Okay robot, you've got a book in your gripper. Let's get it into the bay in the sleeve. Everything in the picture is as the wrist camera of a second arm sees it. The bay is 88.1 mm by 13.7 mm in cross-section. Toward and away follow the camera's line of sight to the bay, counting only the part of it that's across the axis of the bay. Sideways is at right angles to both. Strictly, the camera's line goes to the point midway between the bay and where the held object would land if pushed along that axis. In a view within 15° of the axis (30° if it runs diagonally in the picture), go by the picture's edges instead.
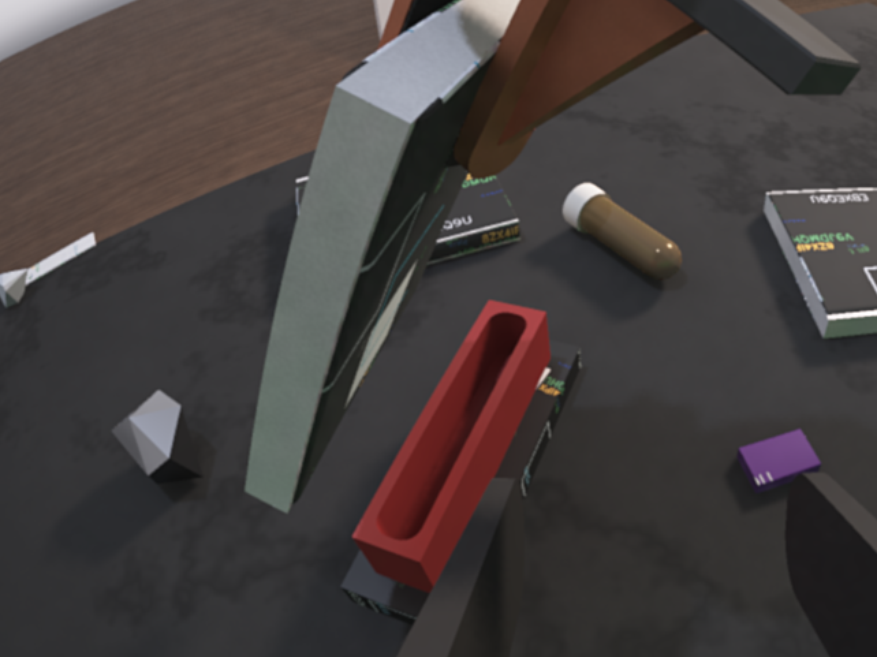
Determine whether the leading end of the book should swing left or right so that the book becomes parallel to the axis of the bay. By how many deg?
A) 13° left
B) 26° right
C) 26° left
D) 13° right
B
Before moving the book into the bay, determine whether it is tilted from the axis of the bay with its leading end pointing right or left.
left
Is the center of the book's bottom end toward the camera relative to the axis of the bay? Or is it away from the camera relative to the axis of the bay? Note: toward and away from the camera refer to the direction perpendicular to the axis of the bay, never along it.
toward
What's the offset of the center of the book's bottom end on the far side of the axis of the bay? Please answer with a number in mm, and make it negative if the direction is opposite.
-2
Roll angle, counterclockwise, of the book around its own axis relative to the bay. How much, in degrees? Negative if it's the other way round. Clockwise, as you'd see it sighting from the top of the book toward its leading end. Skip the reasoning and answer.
7
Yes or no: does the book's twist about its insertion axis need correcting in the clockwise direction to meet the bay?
Yes
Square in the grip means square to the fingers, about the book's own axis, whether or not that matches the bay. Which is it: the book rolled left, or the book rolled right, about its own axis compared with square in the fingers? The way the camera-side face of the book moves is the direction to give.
right
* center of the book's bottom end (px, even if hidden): (341, 369)
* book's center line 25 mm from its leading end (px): (364, 303)
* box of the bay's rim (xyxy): [379, 313, 524, 539]
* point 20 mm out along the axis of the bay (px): (445, 368)
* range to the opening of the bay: 20.8 cm
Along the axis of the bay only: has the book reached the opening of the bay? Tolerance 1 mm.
no
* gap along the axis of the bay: 34 mm
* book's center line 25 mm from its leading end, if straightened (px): (312, 297)
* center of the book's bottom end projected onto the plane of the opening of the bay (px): (375, 447)
